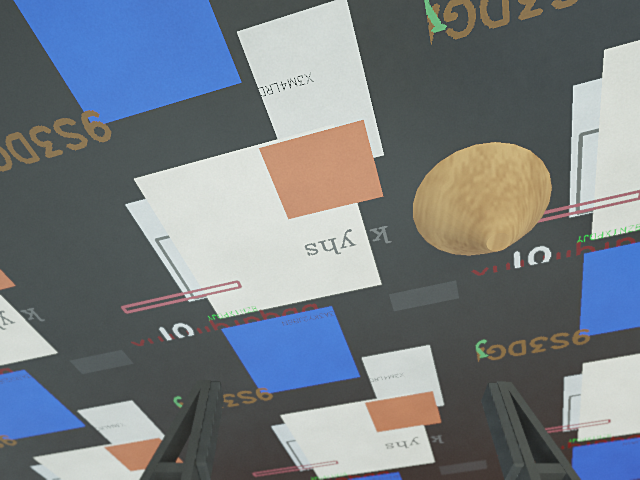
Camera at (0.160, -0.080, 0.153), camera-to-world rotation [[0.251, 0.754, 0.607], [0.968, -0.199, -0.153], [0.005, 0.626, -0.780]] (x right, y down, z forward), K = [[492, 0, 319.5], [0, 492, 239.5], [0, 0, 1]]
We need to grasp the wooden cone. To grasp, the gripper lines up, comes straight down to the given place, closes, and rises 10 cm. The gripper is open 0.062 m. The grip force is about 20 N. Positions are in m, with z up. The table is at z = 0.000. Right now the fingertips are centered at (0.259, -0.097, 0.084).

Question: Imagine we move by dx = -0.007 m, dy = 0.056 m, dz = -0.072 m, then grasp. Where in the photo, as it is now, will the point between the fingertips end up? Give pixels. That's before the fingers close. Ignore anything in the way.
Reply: (505, 161)

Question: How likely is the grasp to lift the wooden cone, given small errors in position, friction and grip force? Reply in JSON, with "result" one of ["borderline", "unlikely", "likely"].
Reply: {"result": "unlikely"}

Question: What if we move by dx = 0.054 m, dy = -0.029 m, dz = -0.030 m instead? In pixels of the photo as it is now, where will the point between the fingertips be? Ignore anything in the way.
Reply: (301, 415)

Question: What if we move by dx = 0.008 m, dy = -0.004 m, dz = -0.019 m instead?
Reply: (343, 349)

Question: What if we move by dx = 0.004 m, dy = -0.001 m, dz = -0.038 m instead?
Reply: (346, 289)

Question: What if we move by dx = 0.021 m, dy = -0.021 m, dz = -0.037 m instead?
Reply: (298, 337)
